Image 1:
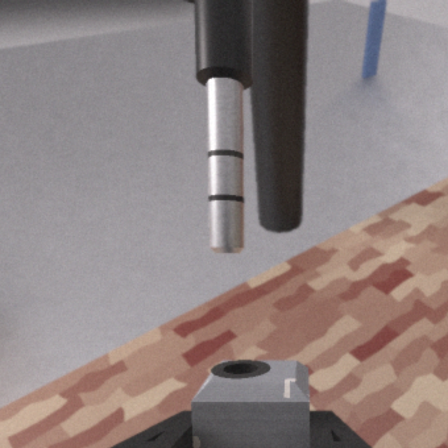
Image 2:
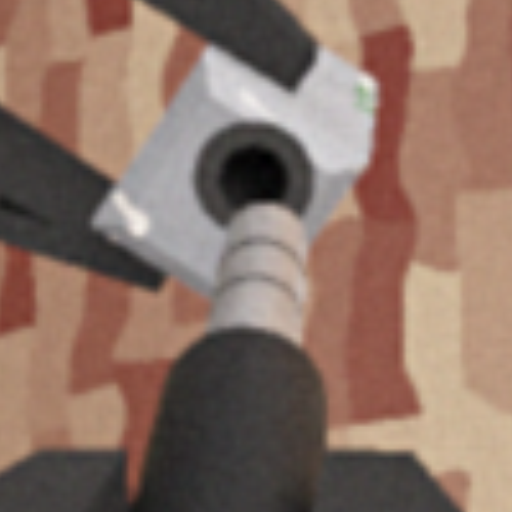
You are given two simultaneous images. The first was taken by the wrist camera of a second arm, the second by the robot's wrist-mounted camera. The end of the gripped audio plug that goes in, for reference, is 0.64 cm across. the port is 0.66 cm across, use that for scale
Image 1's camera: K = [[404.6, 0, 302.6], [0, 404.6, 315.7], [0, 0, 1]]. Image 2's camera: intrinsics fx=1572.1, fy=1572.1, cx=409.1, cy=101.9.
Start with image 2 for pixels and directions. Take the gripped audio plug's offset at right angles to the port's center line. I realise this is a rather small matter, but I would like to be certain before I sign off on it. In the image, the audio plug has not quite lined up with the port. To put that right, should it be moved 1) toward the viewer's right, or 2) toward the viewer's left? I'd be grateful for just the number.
2
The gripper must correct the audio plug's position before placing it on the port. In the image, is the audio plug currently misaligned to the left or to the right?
To the right
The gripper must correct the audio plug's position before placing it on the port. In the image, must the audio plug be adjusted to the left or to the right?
To the left
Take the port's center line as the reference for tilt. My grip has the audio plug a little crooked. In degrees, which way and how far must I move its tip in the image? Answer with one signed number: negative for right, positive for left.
-3°
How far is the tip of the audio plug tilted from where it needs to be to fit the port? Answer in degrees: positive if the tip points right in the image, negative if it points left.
-3°
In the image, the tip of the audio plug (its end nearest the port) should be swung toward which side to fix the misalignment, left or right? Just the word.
right
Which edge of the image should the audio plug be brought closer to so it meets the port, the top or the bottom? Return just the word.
bottom
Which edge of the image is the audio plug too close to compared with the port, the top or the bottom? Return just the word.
top
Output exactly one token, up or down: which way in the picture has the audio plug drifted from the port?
up
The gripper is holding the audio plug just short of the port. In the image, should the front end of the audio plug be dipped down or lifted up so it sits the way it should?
down
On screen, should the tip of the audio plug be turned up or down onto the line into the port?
down
